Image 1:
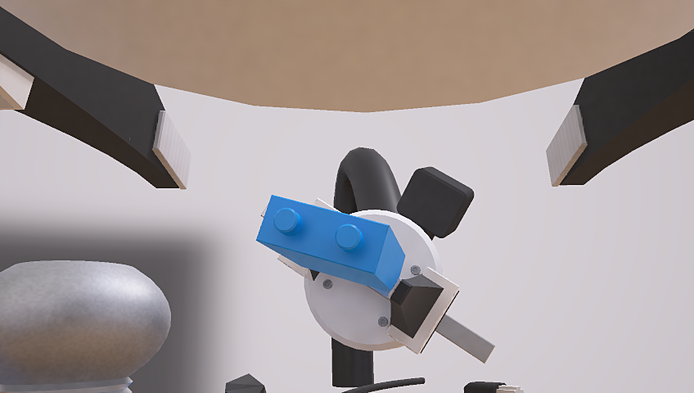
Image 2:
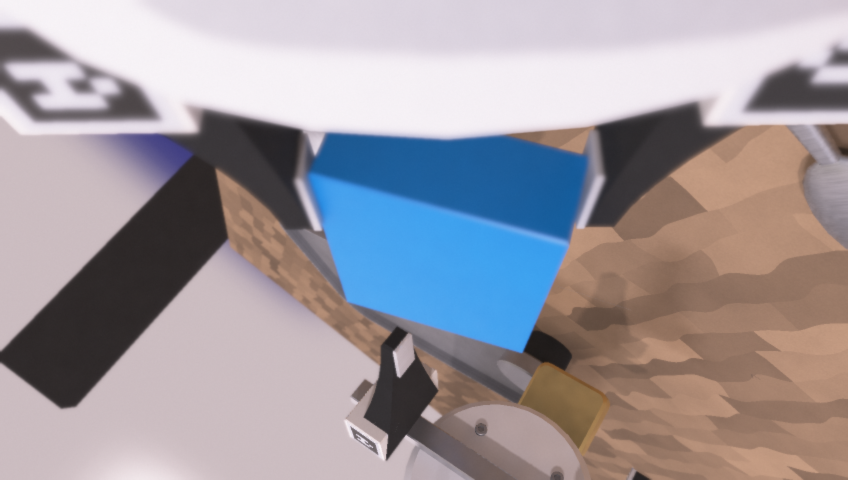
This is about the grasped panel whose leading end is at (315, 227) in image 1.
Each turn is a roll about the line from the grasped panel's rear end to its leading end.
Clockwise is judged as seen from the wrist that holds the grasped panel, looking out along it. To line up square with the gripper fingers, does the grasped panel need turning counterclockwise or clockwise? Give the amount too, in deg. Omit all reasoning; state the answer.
Counterclockwise, 17 deg
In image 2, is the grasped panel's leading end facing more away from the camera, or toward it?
Away
